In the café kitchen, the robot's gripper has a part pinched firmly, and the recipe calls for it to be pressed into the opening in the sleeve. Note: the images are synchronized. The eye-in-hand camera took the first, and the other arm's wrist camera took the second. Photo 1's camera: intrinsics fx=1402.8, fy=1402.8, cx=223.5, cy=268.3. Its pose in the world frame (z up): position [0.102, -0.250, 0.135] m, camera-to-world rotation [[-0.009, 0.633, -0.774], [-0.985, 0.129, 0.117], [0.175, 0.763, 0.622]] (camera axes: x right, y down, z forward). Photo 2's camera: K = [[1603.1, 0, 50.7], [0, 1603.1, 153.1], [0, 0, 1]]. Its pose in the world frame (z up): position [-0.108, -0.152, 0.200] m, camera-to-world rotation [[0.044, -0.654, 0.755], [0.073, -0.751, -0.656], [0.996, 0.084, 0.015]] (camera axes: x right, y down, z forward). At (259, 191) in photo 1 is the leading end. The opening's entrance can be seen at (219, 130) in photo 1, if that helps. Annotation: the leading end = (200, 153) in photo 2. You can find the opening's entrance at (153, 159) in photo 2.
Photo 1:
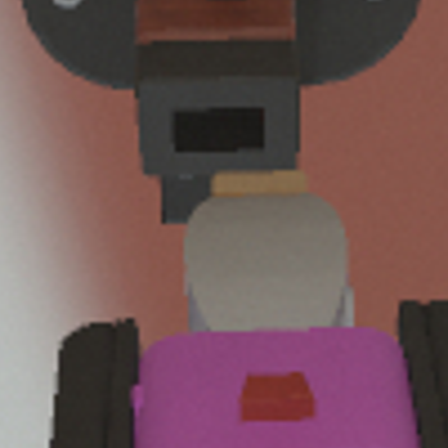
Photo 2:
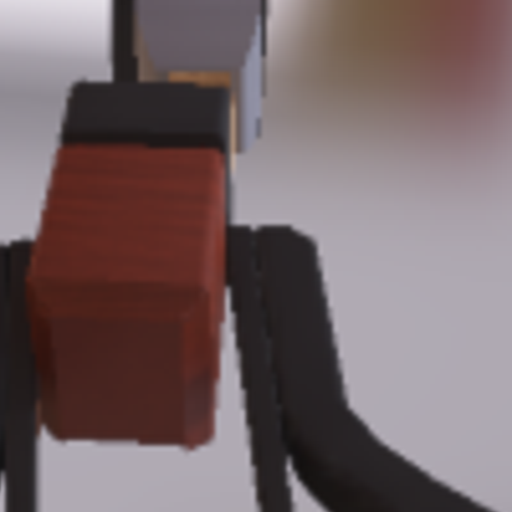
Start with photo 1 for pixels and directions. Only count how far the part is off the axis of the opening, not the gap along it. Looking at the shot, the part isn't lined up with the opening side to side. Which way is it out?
Right
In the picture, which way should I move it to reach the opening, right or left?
left
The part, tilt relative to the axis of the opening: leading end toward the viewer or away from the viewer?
away
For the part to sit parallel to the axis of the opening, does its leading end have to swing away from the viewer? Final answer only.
no
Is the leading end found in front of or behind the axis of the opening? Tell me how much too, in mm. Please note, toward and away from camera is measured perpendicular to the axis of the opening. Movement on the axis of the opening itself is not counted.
behind, 3.3 mm
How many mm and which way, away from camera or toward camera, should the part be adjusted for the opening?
3.3 mm toward the camera.
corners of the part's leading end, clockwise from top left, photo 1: (218, 173), (299, 170), (299, 208), (220, 211)
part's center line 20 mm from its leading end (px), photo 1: (268, 331)
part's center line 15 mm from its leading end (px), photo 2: (198, 48)
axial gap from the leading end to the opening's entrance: 5.5 mm
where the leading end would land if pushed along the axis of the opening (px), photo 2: (195, 196)
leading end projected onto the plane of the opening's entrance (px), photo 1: (257, 154)
